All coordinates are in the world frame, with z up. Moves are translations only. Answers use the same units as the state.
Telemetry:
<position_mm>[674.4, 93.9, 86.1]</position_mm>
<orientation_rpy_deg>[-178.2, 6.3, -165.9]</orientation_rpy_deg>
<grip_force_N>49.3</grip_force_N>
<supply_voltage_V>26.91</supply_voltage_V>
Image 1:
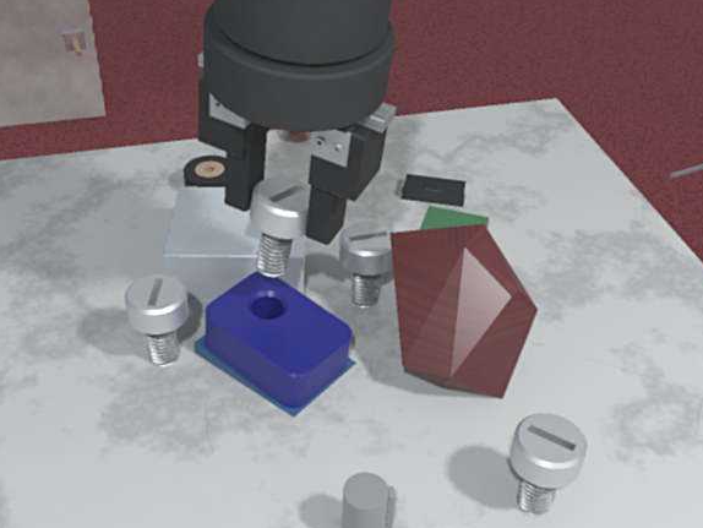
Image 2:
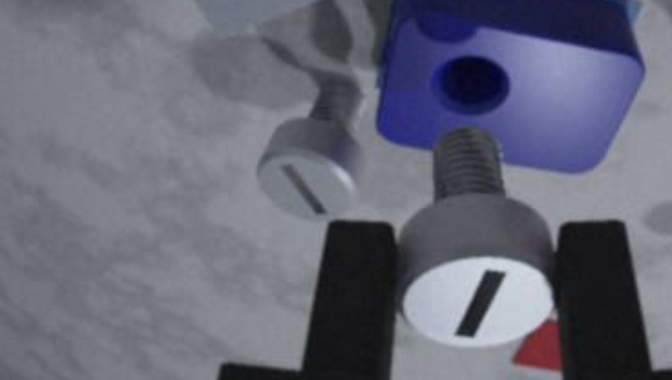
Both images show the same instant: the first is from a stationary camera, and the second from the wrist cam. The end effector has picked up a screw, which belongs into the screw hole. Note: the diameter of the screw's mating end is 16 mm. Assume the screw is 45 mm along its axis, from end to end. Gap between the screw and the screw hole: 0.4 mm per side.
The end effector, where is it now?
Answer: [674.4, 93.9, 86.1]
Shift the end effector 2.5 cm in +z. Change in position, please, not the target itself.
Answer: [0.0, 0.0, 25.0]
